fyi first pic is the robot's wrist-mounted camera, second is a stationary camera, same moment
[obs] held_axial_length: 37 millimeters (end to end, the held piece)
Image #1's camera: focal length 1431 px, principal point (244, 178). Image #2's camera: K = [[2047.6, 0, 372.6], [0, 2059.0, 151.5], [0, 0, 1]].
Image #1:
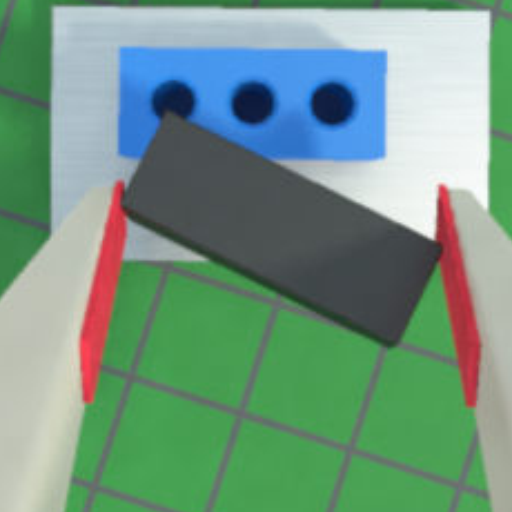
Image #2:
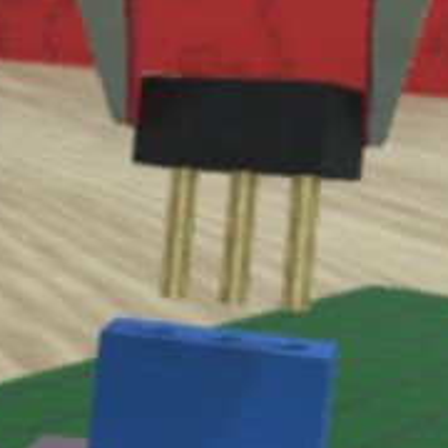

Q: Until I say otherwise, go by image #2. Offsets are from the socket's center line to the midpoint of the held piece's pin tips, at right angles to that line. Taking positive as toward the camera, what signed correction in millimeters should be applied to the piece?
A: -23 mm

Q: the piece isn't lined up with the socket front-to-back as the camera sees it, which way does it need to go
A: back, away from the camera

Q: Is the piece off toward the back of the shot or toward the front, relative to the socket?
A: Toward the front

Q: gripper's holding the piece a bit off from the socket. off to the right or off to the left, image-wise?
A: to the right

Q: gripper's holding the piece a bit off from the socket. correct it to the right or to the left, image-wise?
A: to the left

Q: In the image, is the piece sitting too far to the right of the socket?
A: Yes

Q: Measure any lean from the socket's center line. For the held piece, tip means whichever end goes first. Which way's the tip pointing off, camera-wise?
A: Toward the camera.

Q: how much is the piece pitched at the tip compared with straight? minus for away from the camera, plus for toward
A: +9°
